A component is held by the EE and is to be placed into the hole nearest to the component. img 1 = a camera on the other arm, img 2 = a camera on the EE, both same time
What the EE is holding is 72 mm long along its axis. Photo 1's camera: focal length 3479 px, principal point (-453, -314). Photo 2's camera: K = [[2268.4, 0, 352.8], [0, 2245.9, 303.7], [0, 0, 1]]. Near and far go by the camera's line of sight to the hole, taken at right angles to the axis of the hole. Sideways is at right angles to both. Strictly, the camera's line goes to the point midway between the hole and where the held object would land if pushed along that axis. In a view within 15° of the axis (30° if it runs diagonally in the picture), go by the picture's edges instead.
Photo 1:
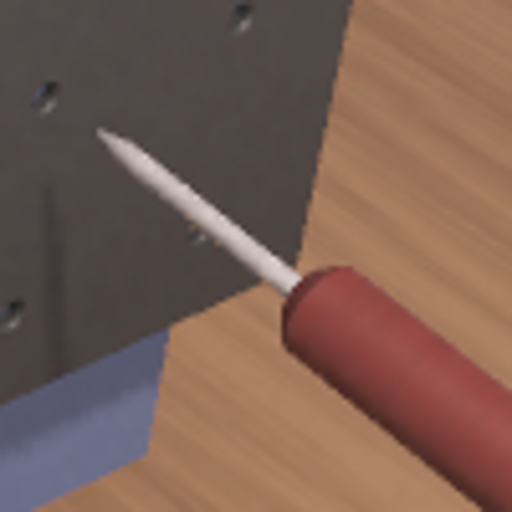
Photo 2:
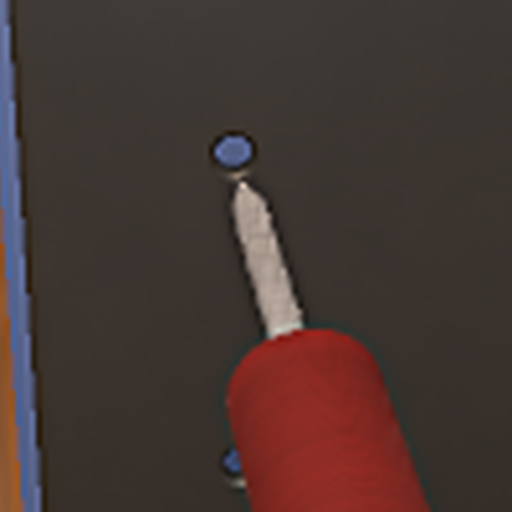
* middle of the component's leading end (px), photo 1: (97, 131)
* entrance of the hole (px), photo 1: (46, 98)
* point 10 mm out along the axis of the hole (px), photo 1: (124, 157)
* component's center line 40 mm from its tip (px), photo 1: (458, 419)
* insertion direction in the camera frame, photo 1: [-0.58, -0.43, 0.69]
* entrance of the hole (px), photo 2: (234, 156)
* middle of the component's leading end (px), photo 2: (241, 184)
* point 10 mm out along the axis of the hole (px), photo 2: (242, 211)
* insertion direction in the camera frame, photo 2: [-0.10, -0.42, 0.90]
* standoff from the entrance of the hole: 6.3 mm
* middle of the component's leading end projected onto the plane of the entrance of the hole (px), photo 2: (236, 150)
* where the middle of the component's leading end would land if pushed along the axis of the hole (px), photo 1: (48, 94)

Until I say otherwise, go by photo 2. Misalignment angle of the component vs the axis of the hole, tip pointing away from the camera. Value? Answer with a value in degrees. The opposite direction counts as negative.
-7

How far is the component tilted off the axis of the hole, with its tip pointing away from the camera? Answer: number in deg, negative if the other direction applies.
-7

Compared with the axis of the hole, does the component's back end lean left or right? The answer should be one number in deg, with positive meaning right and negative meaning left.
4
